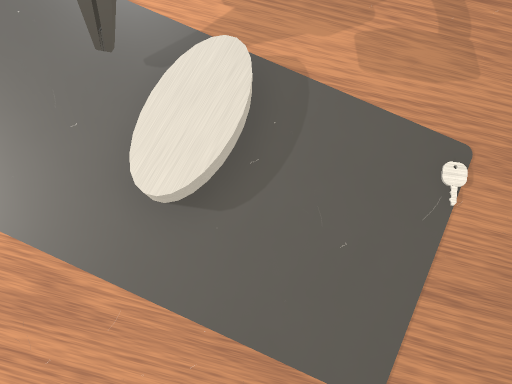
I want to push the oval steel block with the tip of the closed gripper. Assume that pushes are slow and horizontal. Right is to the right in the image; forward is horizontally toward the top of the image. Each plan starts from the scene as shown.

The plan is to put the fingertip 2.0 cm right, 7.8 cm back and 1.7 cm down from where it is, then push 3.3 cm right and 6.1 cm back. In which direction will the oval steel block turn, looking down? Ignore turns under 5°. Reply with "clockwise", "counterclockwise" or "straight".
counterclockwise

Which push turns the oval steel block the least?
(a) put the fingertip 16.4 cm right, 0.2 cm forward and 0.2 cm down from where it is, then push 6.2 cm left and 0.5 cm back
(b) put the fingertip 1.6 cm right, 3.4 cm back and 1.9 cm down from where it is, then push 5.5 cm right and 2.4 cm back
(b)

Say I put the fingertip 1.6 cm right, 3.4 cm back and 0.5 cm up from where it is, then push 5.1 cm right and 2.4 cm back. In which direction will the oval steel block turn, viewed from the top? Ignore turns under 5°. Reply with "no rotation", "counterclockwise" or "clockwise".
no rotation
